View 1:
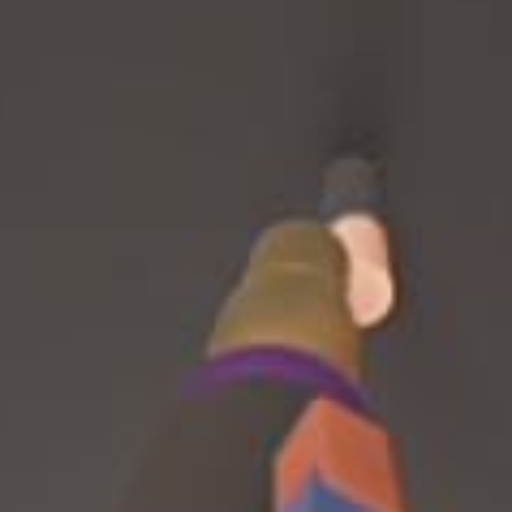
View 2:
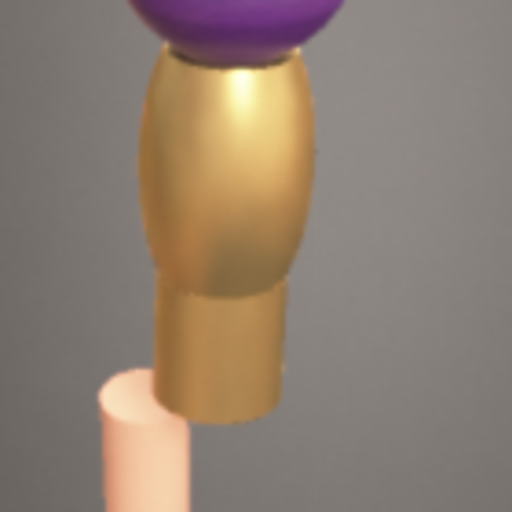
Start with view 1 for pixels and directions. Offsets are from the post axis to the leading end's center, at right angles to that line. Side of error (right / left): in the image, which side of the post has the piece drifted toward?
Left
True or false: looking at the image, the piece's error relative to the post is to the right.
False
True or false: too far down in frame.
False
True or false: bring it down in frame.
True
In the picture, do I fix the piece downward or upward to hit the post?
Fix it downward in the picture.
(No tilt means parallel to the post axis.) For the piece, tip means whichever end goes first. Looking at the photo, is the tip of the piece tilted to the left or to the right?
To the right.
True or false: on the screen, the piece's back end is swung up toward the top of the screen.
False
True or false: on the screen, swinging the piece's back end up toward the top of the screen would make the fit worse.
False
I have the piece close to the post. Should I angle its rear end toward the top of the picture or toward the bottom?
Top
